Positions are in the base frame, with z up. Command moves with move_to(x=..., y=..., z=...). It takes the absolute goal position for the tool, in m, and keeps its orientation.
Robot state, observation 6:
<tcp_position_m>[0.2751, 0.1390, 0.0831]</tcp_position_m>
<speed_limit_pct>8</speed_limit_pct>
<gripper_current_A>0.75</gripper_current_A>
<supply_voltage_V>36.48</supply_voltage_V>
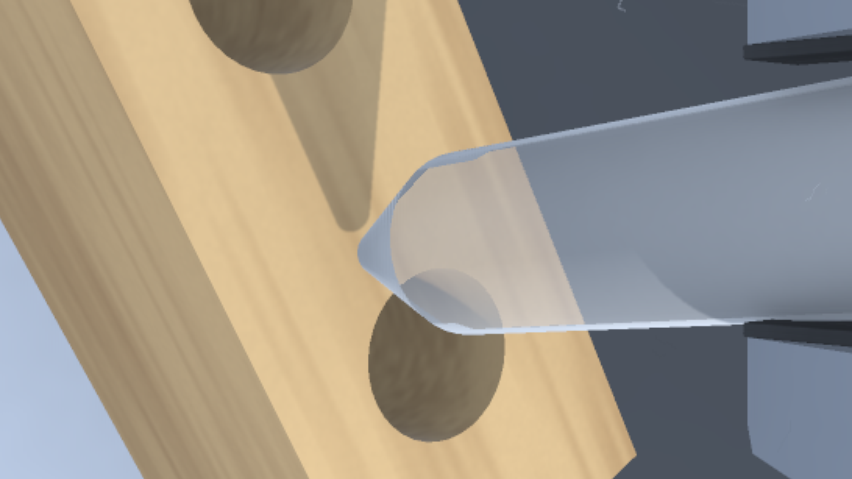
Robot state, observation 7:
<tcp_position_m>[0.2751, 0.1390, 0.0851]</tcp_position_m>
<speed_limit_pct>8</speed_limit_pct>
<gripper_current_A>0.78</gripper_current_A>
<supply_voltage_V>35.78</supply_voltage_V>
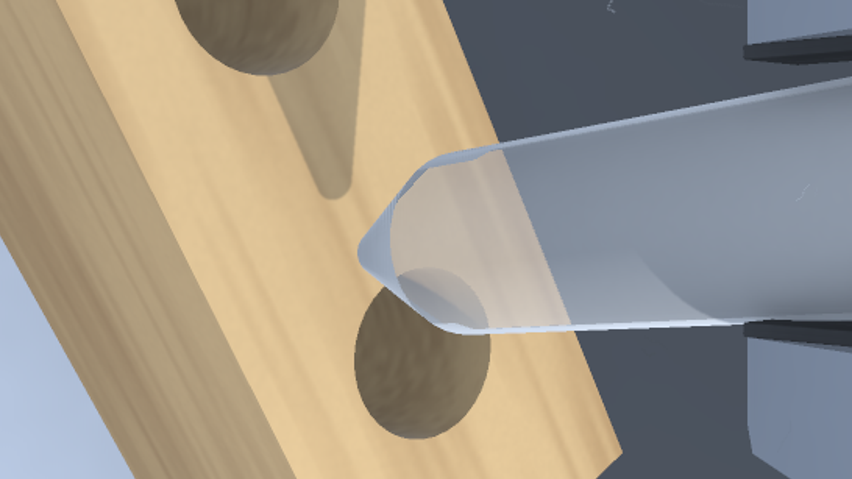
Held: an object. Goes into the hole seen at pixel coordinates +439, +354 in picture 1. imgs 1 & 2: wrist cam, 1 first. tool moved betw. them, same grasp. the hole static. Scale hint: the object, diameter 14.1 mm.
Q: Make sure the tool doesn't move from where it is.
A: move_to(x=0.2751, y=0.1390, z=0.0851)
